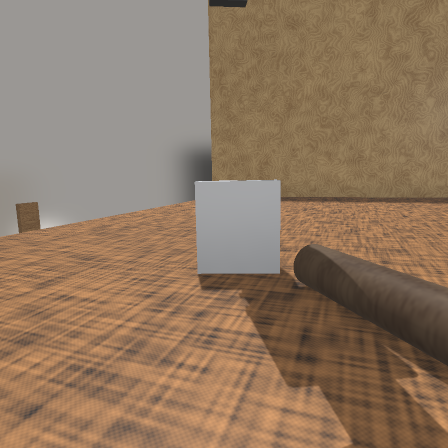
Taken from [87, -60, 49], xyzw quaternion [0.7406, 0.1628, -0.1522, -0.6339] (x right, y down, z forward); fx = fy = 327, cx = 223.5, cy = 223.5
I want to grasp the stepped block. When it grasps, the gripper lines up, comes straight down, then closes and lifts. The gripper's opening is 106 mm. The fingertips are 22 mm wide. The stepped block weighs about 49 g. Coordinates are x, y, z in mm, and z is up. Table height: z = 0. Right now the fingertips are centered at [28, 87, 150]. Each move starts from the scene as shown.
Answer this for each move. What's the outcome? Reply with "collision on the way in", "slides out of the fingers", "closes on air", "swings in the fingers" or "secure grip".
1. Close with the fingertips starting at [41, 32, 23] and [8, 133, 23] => secure grip
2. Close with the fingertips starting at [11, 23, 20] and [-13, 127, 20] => secure grip
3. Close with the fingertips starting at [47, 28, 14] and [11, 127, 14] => secure grip
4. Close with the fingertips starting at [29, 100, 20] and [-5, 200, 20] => collision on the way in
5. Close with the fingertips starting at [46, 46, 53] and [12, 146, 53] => closes on air
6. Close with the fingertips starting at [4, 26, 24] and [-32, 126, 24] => closes on air
